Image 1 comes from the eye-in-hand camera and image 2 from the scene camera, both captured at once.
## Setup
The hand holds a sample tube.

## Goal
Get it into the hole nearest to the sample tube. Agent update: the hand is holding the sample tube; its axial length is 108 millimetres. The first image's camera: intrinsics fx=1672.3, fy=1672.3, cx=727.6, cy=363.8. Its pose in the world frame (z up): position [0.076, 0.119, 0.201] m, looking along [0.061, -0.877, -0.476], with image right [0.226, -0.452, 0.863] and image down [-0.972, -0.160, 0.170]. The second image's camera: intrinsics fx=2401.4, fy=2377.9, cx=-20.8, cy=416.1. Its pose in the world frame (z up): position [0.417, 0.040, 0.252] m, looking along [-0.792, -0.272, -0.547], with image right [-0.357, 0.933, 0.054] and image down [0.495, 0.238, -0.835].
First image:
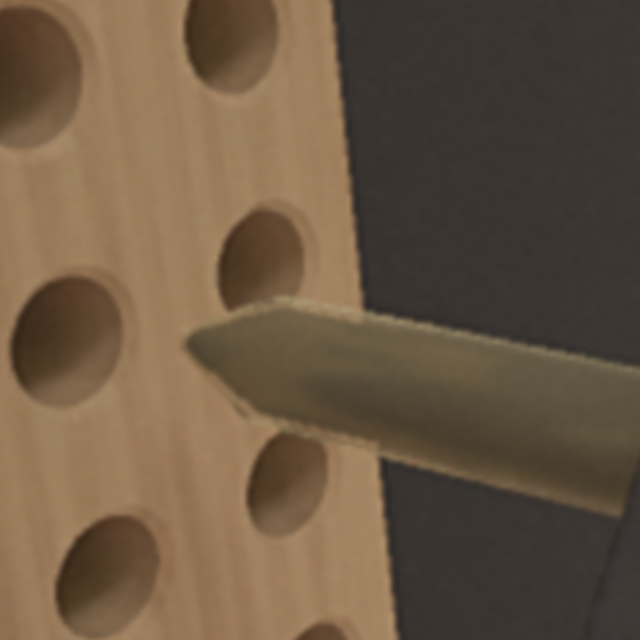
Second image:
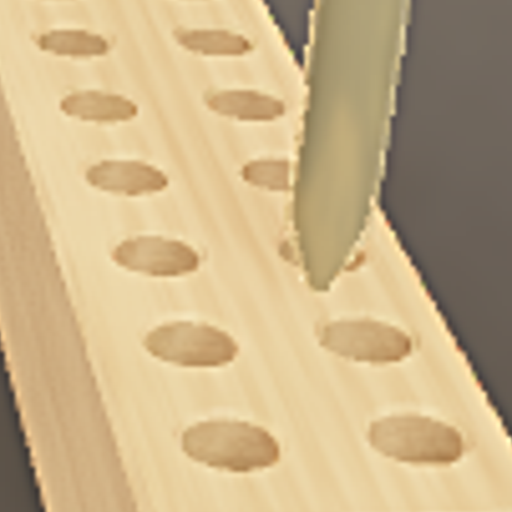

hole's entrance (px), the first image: (76, 344)
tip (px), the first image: (191, 341)
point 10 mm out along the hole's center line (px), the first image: (139, 359)
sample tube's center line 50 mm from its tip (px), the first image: (548, 424)
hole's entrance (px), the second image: (367, 334)
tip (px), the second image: (317, 290)
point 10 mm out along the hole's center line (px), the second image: (375, 282)
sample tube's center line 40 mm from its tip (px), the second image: (351, 68)
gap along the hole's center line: 0.0079 m
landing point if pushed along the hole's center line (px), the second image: (311, 331)
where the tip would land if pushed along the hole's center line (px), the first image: (142, 330)

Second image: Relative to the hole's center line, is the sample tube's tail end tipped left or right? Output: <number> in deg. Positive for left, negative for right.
0.0

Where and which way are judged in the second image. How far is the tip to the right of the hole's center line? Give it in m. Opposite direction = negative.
-0.0090

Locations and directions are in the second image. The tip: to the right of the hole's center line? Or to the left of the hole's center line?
left
